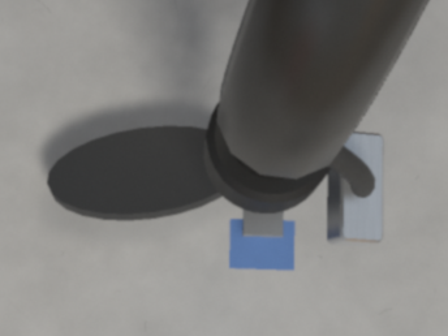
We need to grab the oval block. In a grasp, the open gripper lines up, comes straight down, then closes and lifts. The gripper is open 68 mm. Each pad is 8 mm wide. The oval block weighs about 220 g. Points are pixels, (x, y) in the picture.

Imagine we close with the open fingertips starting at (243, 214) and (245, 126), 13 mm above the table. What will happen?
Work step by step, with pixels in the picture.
Way in: clear.
The fingers overlap it by 20 mm from their tips.
They meet a corner or a slope.
That's too steep for friction to hold.
Answer: It slips out as the fingers close.
